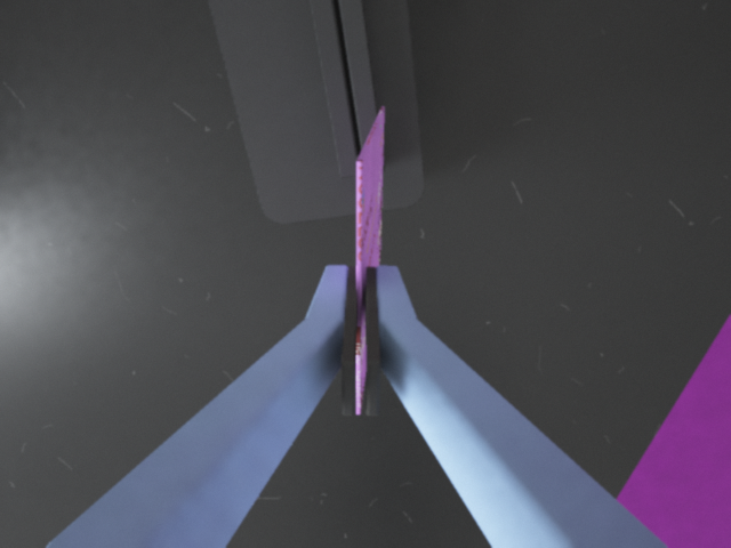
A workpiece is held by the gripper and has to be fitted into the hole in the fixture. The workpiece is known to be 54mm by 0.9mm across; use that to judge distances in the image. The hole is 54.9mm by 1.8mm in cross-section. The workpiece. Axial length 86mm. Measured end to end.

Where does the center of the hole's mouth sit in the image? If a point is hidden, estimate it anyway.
[347, 76]
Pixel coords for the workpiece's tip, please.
[381, 186]
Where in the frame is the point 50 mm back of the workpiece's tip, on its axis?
[371, 236]
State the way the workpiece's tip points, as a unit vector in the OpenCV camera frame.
[0.08, -0.43, 0.90]
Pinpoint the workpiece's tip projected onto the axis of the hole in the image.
[344, 77]
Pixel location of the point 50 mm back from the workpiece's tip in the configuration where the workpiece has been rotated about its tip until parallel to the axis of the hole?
[380, 235]
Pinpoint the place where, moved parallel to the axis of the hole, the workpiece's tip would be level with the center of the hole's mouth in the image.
[381, 178]
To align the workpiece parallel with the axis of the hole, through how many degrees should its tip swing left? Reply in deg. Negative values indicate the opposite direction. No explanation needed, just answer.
2.7
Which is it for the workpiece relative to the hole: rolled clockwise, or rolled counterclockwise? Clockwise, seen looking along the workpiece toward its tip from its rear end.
Clockwise
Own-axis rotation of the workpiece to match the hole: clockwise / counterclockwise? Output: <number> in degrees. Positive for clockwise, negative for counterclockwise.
-9.2
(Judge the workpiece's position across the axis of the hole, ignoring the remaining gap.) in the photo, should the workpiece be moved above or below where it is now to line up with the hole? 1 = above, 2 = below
1
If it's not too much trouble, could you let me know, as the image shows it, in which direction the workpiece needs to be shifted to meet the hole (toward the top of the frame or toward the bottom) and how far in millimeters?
Toward the top of the frame, 36 mm
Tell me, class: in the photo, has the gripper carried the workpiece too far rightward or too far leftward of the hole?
It has carried it too far rightward.
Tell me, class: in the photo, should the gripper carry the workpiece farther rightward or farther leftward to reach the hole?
It should carry it farther leftward.
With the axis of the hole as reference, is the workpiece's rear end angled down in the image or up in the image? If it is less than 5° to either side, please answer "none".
none
